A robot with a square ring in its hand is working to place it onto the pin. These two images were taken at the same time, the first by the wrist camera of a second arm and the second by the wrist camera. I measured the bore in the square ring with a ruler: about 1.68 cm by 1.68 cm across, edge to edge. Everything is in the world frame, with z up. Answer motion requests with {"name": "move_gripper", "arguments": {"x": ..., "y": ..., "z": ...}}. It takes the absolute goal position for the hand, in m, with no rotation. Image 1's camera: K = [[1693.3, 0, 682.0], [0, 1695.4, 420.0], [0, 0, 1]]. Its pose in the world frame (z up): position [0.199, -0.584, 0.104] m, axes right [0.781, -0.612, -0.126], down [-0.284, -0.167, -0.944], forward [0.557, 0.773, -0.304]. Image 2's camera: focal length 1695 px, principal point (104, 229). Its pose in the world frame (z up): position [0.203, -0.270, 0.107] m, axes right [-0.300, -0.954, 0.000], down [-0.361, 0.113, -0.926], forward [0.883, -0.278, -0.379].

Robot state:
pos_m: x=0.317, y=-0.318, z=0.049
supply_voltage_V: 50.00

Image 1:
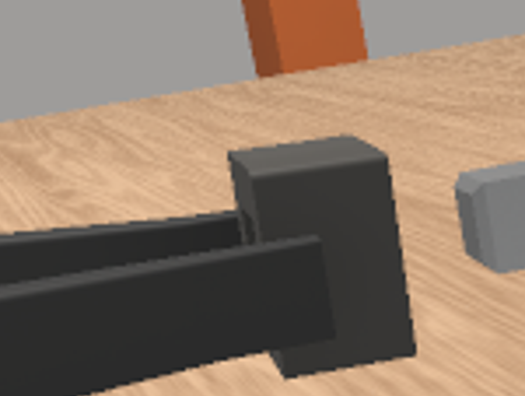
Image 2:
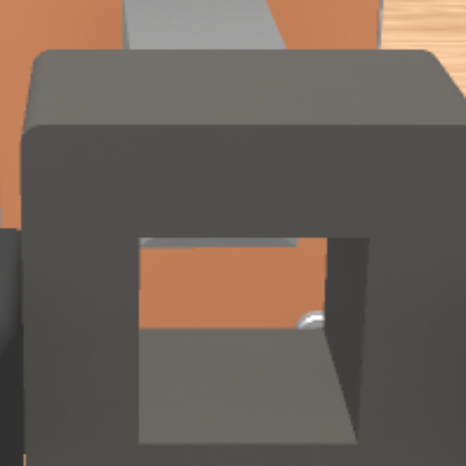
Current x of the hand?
0.317 m
